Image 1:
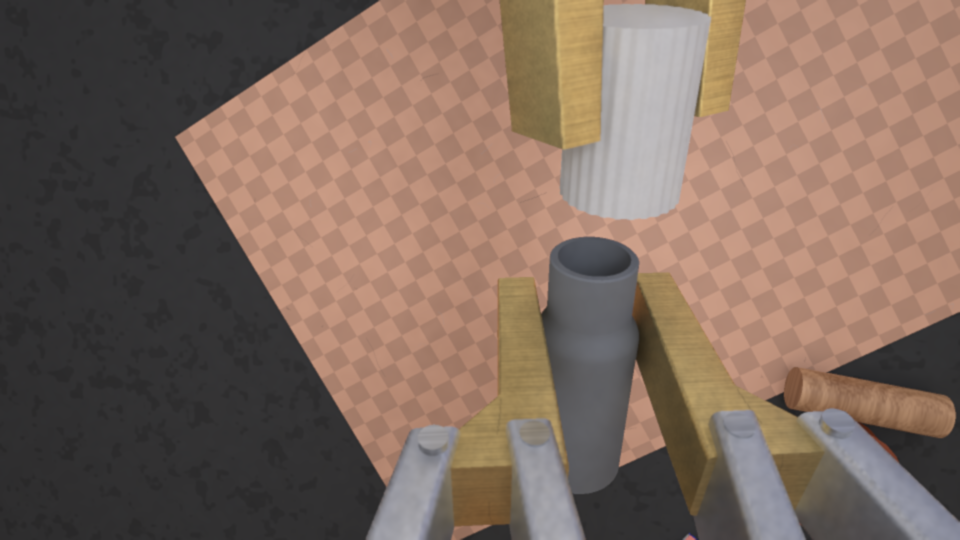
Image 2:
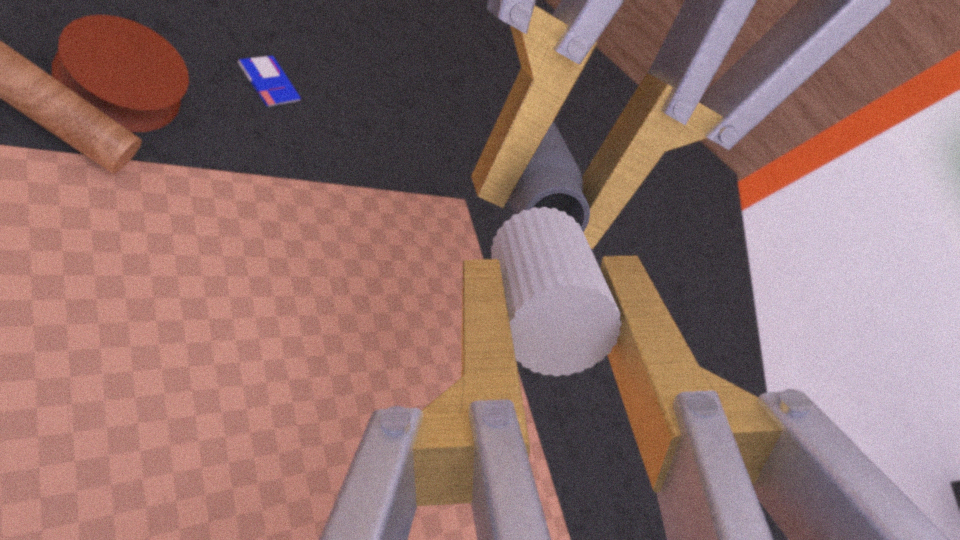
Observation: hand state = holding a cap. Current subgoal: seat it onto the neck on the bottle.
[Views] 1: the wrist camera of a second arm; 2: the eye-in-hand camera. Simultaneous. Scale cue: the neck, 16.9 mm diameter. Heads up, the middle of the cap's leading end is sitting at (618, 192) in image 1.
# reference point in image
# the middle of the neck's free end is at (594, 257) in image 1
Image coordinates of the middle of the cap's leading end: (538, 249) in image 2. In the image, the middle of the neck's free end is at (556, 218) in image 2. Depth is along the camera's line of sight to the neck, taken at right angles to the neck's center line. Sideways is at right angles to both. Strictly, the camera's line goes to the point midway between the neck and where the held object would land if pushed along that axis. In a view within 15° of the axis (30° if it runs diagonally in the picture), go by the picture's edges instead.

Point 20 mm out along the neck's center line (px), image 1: (604, 158)
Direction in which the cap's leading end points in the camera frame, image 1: [0.01, 0.85, 0.53]
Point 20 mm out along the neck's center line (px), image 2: (573, 261)
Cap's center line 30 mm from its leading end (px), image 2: (563, 328)
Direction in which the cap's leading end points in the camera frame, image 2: [-0.08, -0.54, 0.84]
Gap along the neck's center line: 11.1 mm
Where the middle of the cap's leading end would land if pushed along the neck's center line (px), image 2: (530, 226)
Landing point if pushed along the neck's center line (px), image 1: (612, 244)

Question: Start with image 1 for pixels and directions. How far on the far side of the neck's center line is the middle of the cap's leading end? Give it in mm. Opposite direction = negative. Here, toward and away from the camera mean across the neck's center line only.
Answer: 5.8

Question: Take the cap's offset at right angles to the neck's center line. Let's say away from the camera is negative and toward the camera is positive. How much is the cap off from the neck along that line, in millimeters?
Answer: -5.8 mm

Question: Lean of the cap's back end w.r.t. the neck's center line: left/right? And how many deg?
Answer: 0°

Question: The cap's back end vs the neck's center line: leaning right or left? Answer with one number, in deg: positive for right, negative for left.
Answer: 0

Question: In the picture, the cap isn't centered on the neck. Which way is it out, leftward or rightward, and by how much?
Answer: Rightward, 3.2 mm

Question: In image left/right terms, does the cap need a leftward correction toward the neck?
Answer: Yes
